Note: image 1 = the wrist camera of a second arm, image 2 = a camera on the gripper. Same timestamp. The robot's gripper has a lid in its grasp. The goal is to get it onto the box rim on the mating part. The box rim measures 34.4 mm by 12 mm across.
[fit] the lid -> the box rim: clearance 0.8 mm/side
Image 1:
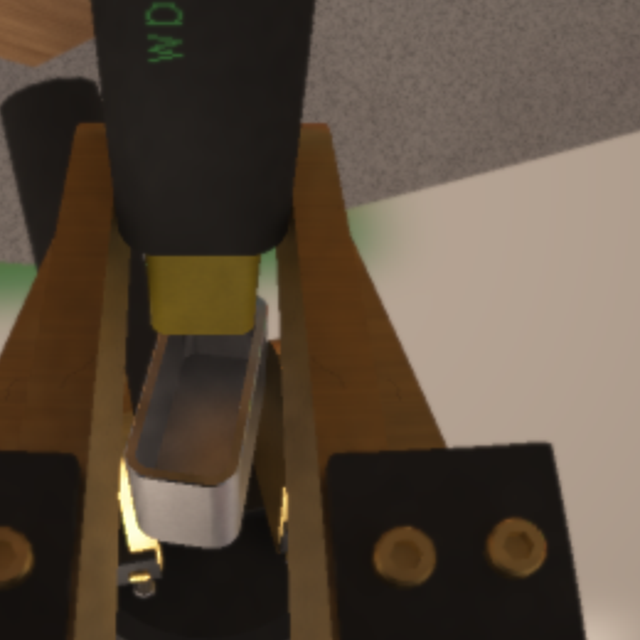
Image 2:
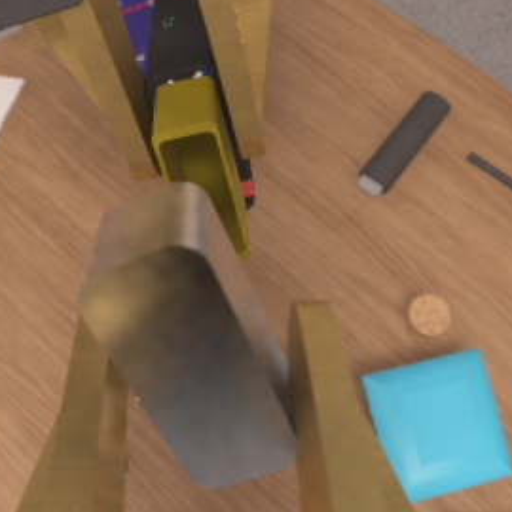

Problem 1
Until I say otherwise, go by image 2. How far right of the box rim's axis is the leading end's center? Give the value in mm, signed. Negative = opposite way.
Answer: -2
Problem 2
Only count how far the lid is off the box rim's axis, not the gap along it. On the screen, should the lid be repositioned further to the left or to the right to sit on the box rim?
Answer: It should be repositioned further to the right.
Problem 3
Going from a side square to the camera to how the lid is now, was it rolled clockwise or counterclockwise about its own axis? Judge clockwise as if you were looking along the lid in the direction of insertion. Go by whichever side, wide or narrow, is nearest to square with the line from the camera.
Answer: counterclockwise
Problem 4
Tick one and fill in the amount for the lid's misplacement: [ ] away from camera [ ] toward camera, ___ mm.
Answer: Toward camera, 6 mm
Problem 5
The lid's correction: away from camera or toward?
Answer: Away from the camera.
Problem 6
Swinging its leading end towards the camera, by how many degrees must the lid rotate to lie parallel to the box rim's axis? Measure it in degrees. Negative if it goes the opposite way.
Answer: 12.5
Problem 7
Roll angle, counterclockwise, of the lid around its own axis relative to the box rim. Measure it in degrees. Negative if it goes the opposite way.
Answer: 10.2
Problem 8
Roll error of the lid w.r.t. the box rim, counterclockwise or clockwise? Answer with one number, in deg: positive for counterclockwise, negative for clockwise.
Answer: 10.2
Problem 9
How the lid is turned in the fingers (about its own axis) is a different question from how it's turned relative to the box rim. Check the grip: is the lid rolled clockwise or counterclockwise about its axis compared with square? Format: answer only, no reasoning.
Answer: counterclockwise
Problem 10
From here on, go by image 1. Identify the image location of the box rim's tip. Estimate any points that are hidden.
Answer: (203, 216)
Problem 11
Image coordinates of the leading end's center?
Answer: (201, 376)
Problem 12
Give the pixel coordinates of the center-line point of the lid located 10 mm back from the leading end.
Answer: (203, 414)
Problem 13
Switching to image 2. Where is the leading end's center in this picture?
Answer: (199, 303)
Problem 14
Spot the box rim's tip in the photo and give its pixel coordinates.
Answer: (204, 200)
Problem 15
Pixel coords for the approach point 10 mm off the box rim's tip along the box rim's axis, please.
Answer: (206, 233)
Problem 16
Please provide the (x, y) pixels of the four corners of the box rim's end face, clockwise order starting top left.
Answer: (149, 134), (215, 119), (252, 259), (196, 269)
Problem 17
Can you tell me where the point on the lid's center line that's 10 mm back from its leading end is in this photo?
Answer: (198, 343)
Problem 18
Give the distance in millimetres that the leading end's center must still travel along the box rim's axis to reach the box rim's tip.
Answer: 33 mm
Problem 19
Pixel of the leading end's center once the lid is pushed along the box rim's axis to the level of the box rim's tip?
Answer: (196, 177)
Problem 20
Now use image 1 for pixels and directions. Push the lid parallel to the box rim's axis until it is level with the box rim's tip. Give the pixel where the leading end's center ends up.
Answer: (200, 253)
